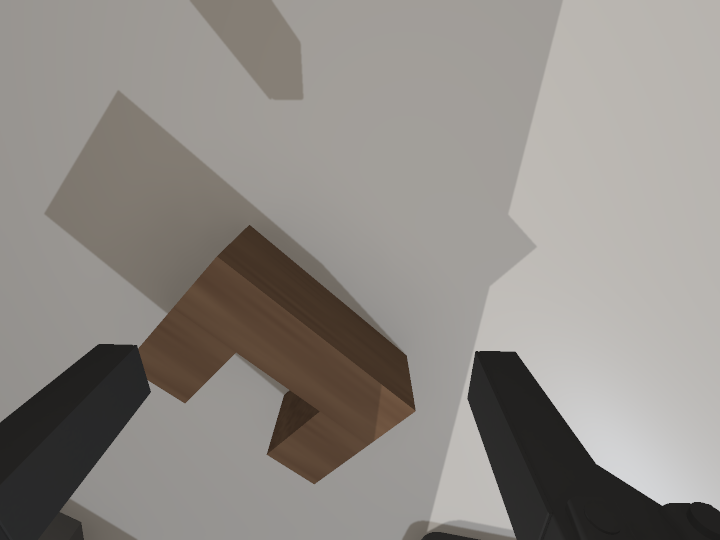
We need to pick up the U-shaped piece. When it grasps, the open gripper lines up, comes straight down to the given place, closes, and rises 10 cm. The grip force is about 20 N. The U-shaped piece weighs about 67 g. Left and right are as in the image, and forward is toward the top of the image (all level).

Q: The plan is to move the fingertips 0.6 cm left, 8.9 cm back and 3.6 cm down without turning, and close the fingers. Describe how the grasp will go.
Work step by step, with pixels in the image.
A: Open fingertips: (223, 472) and (411, 477)
Their height above the table: 1.7 cm
Way in: clear.
Between the pads: nothing. They close 0.7 cm to the side of it.
Answer: The fingers miss it, and close on air.

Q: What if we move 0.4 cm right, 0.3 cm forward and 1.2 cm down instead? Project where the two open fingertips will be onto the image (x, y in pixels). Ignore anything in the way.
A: (179, 332) and (475, 337)

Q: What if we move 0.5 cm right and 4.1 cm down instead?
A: (223, 295) and (455, 299)
